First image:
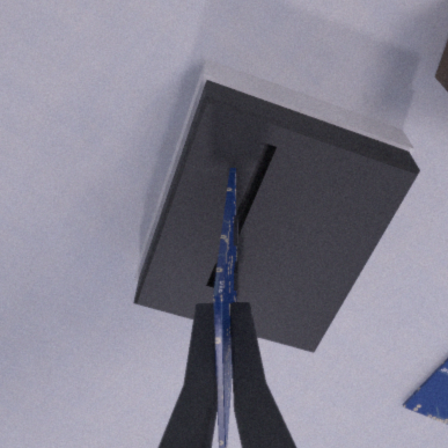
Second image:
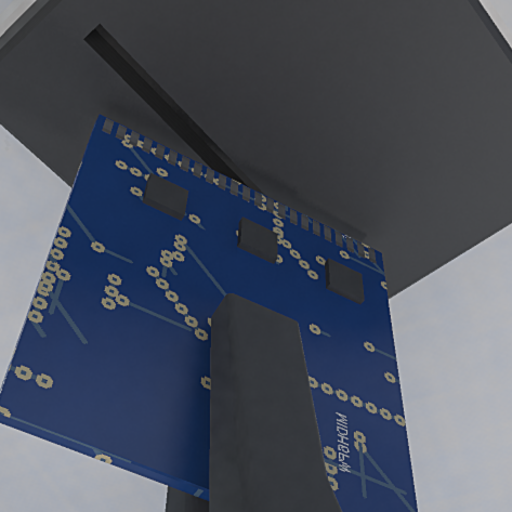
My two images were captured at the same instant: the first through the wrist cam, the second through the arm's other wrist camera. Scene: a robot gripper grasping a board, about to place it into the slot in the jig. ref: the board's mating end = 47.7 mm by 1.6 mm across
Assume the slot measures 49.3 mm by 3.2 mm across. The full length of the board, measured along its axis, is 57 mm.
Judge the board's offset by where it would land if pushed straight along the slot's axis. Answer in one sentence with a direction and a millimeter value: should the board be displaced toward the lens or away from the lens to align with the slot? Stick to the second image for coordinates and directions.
It should be displaced 4 mm toward the lens.
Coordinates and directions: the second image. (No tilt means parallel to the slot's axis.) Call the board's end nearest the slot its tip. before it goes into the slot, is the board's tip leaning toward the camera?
yes
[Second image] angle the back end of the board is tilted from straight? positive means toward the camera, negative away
-2°
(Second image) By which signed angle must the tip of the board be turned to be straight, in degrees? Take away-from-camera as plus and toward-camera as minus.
+2°
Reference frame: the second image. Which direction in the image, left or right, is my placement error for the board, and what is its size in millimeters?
Right, 5 mm
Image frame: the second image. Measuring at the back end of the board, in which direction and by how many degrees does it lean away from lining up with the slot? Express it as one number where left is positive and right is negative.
+2°
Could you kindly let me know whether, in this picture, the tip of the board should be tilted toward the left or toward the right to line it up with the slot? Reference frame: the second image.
The tip should be tilted toward the left.
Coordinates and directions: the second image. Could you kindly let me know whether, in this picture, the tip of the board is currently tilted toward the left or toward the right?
The tip is tilted toward the right.
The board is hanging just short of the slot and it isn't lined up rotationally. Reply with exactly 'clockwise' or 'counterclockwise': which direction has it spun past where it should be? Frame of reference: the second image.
counterclockwise
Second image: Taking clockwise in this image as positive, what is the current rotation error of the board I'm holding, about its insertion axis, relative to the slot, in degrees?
-21°
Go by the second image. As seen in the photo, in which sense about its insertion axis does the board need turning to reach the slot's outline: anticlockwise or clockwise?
clockwise
